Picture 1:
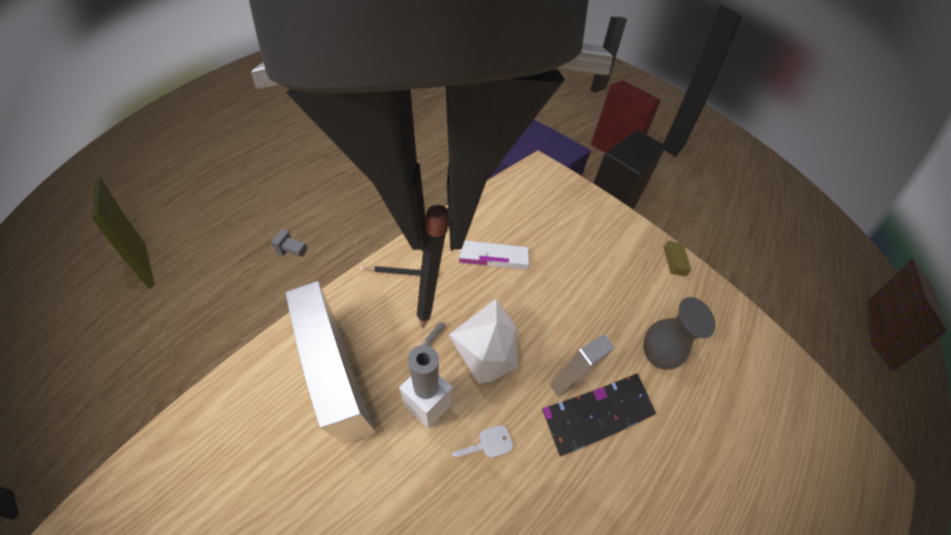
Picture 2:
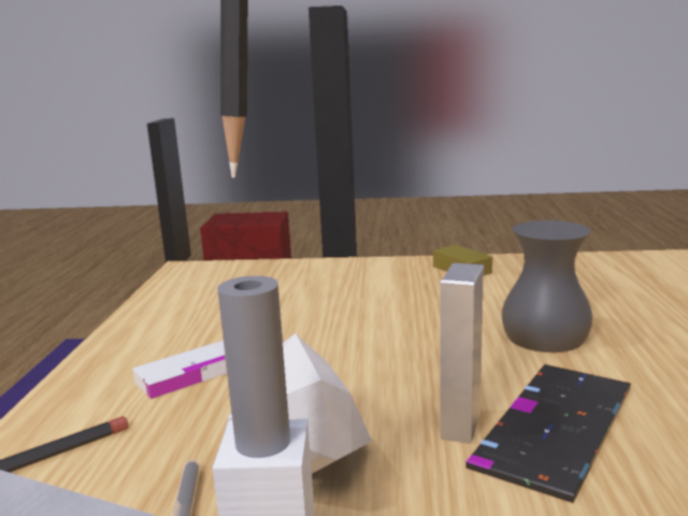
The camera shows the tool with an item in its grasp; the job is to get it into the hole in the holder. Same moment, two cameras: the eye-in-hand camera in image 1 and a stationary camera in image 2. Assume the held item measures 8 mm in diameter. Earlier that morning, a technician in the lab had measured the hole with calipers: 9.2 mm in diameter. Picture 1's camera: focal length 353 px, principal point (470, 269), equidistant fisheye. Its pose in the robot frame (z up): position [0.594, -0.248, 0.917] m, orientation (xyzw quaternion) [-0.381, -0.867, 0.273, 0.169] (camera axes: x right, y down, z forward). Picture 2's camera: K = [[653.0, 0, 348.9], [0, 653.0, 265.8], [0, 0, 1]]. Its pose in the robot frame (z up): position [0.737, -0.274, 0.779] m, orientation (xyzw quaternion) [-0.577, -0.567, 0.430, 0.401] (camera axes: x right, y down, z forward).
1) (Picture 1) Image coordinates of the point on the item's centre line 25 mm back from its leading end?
(424, 308)
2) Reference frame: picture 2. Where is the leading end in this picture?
(233, 177)
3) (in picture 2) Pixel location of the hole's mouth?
(247, 285)
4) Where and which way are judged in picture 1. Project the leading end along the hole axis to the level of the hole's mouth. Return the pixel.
(424, 354)
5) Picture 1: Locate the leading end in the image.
(422, 329)
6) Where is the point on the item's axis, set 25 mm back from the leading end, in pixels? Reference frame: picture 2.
(233, 94)
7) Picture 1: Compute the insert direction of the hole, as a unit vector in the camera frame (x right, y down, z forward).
[-0.09, 0.60, 0.79]
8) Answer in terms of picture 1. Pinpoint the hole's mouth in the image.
(423, 359)
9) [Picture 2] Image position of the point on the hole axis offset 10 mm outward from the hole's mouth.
(245, 255)
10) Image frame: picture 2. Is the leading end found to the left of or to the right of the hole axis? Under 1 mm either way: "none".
Left
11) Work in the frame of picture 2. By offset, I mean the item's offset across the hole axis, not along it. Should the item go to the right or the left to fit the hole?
It should go to the right.
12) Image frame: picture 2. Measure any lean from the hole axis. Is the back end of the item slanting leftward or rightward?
It slants rightward.
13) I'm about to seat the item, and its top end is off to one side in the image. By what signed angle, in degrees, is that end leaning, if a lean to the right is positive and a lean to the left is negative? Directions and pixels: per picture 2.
6°
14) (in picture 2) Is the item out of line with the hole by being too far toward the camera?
No
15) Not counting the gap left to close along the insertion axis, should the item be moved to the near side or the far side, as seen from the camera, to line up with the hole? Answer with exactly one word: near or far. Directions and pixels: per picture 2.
near
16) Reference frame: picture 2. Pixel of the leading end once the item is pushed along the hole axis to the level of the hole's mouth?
(243, 283)
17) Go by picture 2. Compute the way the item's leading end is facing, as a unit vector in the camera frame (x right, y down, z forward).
[-0.06, 0.96, 0.29]
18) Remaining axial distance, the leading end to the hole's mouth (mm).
34.9 mm
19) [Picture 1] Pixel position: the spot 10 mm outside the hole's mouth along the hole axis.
(422, 352)
